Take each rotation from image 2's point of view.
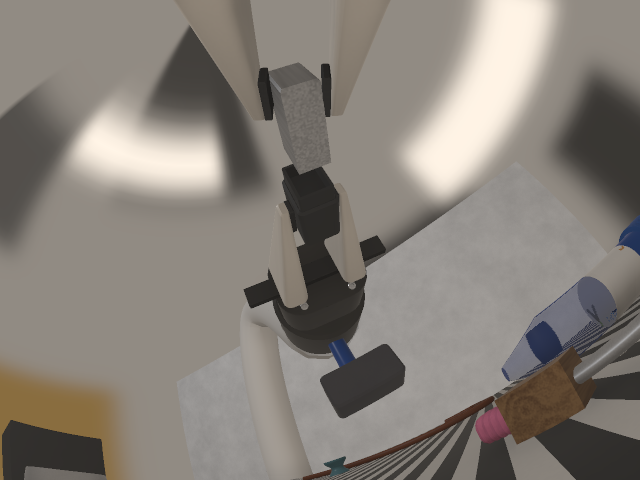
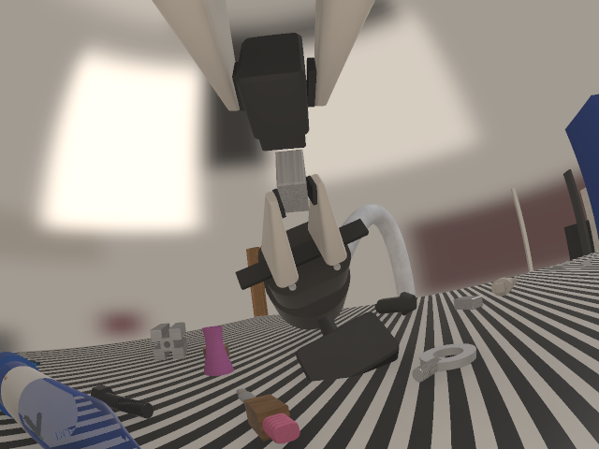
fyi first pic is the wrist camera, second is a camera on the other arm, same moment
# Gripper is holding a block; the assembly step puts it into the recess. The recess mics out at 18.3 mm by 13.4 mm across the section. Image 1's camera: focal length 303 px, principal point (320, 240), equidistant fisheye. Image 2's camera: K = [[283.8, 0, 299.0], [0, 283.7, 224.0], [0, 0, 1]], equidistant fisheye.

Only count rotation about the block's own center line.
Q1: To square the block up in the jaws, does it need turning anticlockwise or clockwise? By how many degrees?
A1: 21° anticlockwise
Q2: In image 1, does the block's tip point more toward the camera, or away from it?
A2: Away
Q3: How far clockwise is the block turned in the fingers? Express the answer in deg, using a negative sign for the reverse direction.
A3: 21
